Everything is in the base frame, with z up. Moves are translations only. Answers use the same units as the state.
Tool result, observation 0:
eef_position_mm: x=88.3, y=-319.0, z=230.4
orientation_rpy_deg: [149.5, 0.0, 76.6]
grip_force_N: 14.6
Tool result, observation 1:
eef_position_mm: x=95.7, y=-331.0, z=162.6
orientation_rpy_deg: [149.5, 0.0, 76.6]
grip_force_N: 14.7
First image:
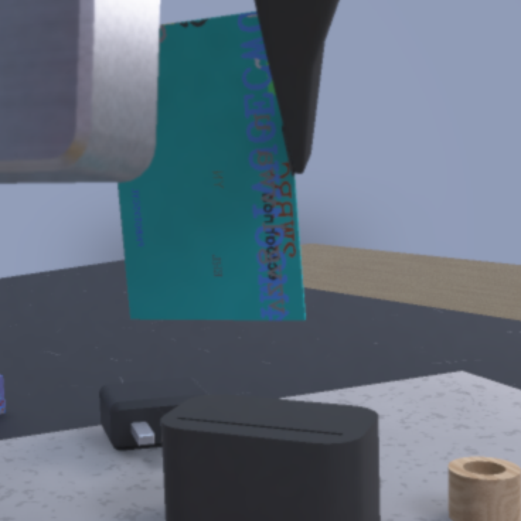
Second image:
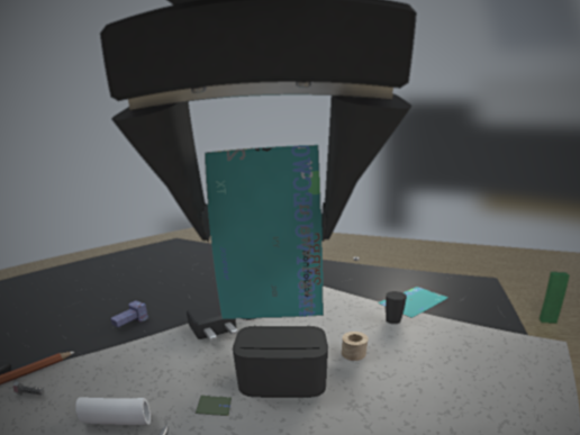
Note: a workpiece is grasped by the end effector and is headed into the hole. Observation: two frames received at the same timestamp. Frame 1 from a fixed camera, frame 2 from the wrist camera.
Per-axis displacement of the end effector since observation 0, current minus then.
x=7.4, y=-12.0, z=-67.8

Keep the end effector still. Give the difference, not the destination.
x=0.0, y=0.0, z=0.0
